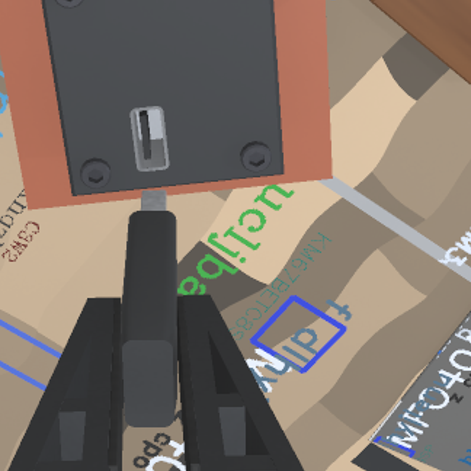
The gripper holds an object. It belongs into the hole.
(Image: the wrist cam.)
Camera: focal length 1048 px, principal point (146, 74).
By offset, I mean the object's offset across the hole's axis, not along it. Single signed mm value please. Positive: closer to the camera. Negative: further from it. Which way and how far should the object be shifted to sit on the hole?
8.7
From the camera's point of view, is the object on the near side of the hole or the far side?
The far side.
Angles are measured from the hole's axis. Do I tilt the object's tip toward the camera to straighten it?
Yes.
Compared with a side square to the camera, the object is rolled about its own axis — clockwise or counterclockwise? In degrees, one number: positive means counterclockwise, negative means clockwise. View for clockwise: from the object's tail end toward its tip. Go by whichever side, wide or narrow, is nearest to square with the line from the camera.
+3
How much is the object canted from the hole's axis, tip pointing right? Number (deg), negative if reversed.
+2
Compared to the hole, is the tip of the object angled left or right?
Right.
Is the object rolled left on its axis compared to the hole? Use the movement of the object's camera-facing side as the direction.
no
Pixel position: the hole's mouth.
(149, 139)
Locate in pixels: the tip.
(154, 218)
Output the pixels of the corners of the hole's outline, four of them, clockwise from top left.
(133, 111), (159, 108), (166, 166), (140, 168)
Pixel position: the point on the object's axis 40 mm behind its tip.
(149, 353)
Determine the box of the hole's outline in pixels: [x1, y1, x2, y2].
[133, 108, 166, 168]
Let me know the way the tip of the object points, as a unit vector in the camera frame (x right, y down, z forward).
[0.03, -0.38, 0.92]
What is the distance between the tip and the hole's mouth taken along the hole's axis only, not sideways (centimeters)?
1.49 cm
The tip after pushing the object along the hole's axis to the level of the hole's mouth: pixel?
(152, 178)
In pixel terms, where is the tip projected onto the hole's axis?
(151, 177)
